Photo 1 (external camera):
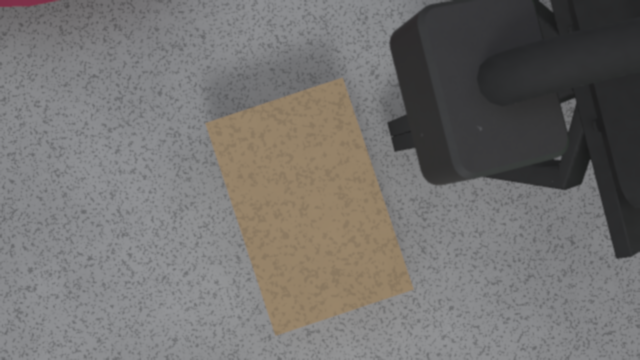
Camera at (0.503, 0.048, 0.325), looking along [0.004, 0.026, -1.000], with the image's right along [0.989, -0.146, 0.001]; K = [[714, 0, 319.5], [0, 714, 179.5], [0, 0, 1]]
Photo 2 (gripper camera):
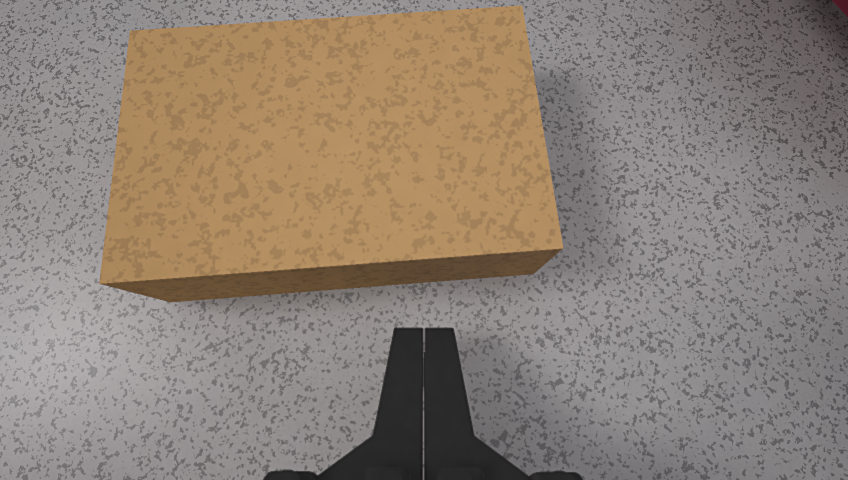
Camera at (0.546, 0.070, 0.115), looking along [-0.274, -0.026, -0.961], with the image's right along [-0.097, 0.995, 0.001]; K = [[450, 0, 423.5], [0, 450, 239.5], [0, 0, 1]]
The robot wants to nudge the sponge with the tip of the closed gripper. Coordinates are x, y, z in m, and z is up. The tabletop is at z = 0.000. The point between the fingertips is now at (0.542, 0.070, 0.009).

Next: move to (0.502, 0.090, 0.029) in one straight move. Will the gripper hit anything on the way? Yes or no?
Yes

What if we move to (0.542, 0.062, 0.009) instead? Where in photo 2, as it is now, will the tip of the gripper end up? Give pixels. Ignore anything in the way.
(389, 346)

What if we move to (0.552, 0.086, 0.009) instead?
(492, 402)
